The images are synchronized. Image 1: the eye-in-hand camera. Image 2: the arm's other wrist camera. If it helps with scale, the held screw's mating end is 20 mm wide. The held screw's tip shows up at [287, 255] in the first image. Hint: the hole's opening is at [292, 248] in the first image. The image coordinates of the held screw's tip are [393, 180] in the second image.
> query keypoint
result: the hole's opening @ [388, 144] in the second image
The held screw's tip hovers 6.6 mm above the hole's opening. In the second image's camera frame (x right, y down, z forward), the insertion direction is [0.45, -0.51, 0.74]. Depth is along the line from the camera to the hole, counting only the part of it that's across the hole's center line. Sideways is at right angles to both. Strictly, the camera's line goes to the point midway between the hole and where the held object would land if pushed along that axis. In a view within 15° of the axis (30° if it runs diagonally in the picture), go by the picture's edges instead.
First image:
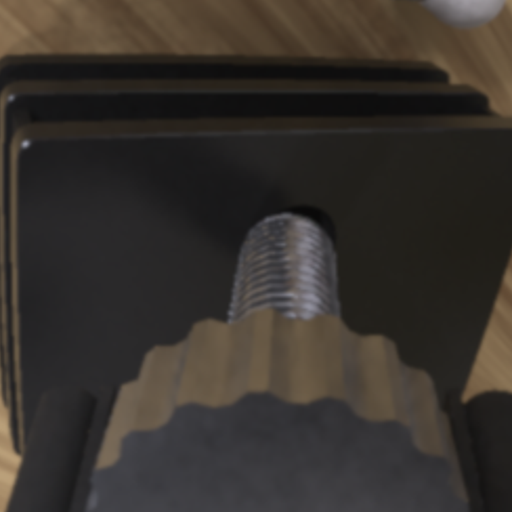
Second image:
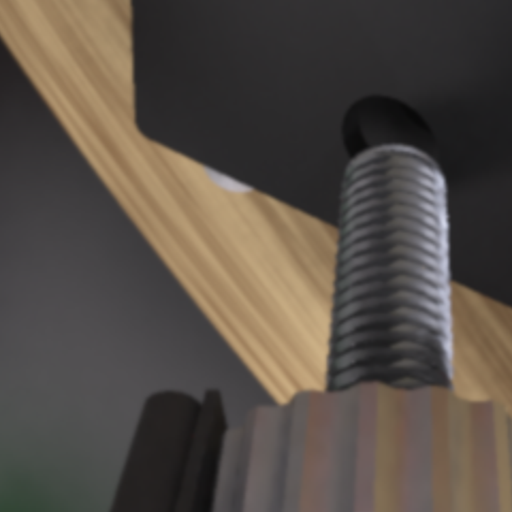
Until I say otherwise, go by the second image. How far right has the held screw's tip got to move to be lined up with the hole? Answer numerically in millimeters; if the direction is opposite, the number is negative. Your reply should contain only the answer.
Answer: -5.6
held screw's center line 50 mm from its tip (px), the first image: [281, 399]
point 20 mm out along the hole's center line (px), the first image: [334, 298]
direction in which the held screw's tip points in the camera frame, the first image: [0.02, -0.37, 0.93]
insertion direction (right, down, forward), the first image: [-0.41, -0.44, 0.80]
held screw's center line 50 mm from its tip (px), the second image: [388, 401]
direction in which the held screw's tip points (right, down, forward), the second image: [0.02, -0.67, 0.74]
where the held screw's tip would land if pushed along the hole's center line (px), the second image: [408, 163]
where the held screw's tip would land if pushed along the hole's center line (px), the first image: [274, 239]
